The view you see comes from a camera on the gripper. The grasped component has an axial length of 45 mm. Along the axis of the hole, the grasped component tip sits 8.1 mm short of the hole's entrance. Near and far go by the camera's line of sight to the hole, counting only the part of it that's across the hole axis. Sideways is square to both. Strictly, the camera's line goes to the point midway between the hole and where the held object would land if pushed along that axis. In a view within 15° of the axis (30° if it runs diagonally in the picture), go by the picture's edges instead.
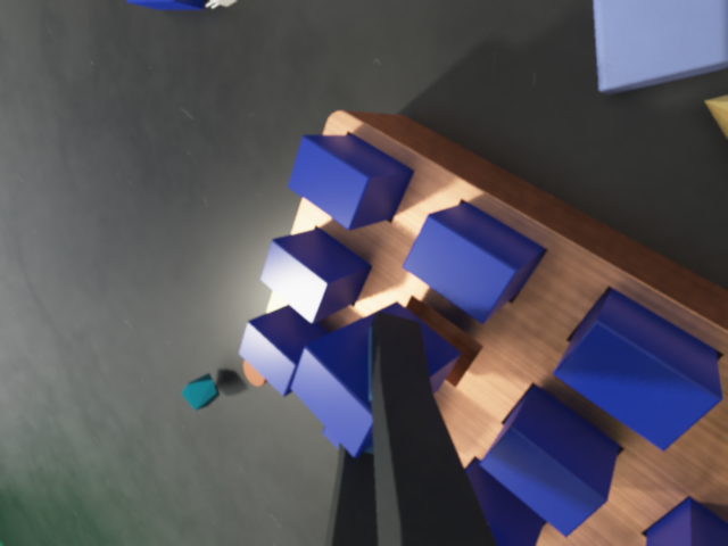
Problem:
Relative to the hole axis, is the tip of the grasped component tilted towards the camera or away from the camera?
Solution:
towards
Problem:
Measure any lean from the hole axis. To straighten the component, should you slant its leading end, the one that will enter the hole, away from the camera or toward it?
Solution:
away
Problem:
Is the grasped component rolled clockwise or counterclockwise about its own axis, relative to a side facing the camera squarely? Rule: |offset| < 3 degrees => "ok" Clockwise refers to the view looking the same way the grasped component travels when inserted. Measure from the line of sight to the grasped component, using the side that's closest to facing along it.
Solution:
counterclockwise
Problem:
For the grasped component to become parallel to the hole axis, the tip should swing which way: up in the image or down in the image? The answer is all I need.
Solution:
up
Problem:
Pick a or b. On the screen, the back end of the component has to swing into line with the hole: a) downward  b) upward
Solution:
a
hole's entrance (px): [433, 340]
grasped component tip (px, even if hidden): [418, 344]
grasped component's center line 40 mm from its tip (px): [341, 394]
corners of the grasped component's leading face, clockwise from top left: [398, 302], [460, 352], [438, 387], [382, 337]
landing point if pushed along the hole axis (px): [428, 336]
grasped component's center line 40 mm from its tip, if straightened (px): [352, 396]
